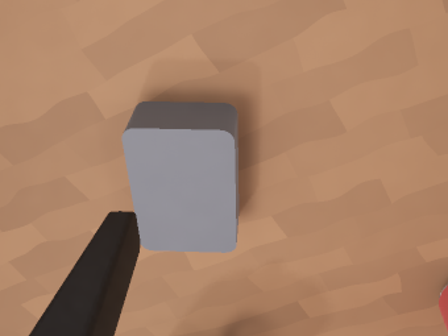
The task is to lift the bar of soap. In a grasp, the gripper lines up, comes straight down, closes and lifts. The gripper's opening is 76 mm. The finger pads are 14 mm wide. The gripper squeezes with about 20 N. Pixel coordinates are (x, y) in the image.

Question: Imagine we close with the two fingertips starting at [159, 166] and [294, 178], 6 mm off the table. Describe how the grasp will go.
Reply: A finger hits the bar of soap on the way in.
